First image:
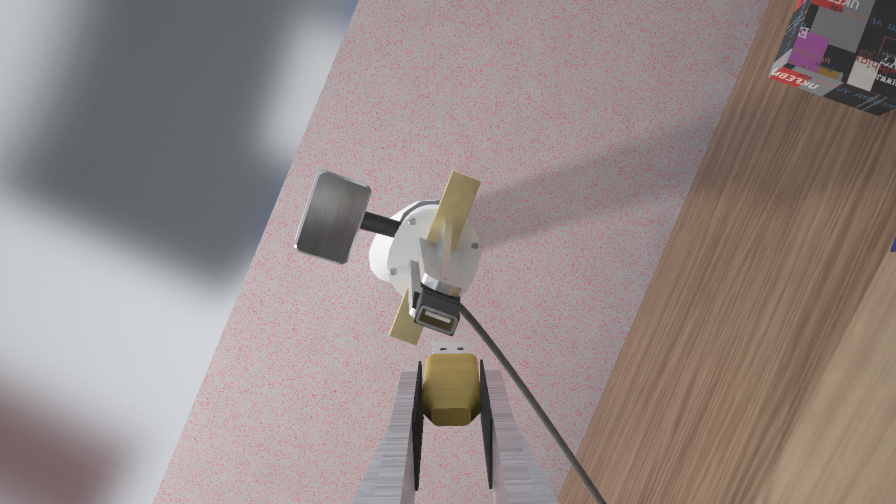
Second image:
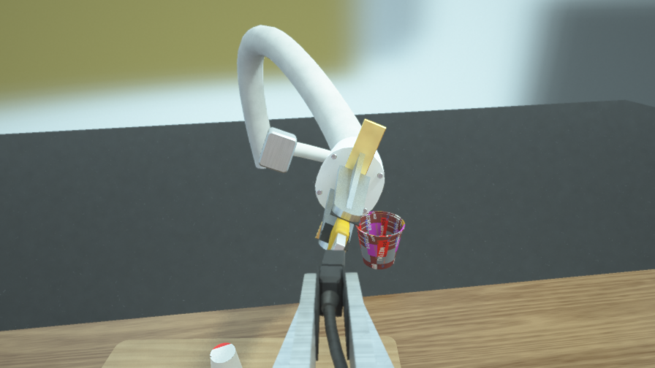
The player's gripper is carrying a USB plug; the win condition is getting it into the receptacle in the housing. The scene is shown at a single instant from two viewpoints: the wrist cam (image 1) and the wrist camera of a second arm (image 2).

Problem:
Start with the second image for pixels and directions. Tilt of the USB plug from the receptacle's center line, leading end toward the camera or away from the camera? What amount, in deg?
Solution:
Away, 1°
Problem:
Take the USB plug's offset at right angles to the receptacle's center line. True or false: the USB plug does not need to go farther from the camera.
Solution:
True
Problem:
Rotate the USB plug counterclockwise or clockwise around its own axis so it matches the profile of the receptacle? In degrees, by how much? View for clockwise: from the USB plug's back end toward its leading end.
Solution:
Clockwise, 23°
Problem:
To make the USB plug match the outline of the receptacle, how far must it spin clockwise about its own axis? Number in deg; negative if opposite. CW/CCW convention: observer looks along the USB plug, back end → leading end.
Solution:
23
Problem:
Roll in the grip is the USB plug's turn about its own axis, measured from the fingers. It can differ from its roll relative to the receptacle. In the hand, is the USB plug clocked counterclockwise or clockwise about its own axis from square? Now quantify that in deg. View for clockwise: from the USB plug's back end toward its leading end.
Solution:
0°
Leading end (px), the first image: [452, 348]
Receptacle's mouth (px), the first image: [436, 320]
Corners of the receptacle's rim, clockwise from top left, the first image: [423, 307], [455, 319], [450, 332], [418, 320]
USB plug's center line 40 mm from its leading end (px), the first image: [451, 414]
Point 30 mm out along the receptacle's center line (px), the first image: [434, 354]
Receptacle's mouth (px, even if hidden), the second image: [335, 267]
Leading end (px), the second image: [336, 254]
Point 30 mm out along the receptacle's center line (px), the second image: [339, 239]
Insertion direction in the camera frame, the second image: [-0.10, 0.23, -0.97]
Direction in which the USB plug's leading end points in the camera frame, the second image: [-0.09, 0.25, -0.96]
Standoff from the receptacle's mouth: 24 mm
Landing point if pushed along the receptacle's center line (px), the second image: [331, 279]
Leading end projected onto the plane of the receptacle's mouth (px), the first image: [451, 321]
